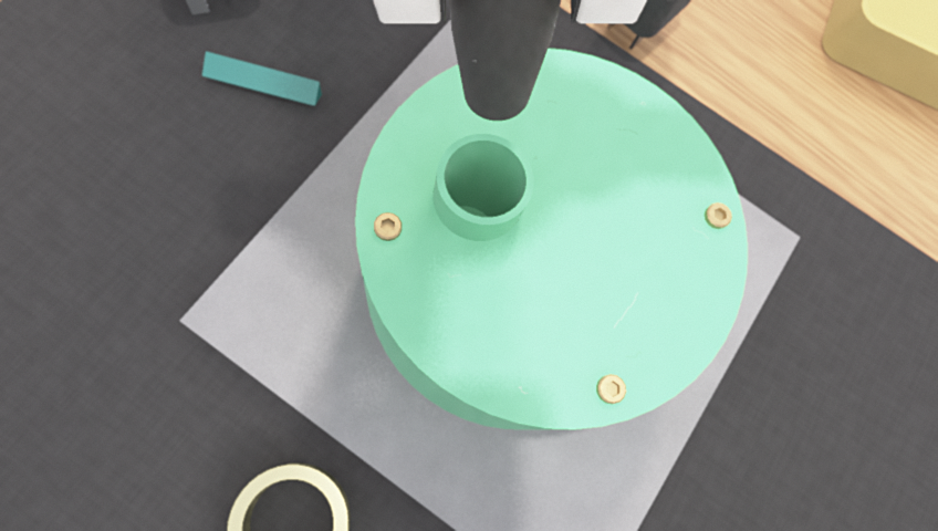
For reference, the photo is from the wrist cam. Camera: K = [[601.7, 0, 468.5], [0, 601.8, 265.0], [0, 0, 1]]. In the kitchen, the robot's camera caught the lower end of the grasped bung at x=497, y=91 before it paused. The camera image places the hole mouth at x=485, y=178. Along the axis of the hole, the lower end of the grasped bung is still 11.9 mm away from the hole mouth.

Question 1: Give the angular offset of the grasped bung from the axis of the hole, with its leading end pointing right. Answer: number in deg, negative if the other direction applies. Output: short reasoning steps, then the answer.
Leading end at x=497, y=91
20 mm back along its center line: x=501, y=33
If it were straight, that would be at x=514, y=33
The difference has a component of 12.5 px left
At about 5.3 px/mm, that's 12.5 / 5.3 = 2.4 mm
Its upper end leans asin(2.4 / 20) = 7° that way, so its leading end points right
So: 7
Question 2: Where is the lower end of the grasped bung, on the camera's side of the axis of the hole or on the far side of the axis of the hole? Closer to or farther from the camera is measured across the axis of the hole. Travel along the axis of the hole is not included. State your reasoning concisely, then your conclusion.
Leading end at x=497, y=91, hole at x=485, y=178
Gap along the axis ≈ 11.9 mm
Pushed straight in, it lands at x=488, y=118
Its miss has a component of 58.0 px away from the camera
Scale that way ≈ 3.81 px/mm
Offset = 58.0 / 3.81 = 15.2 mm
So: far side
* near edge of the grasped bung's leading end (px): x=487, y=119
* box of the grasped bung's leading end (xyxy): [463, 61, 530, 121]
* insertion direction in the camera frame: [-0.12, 0.26, 0.96]
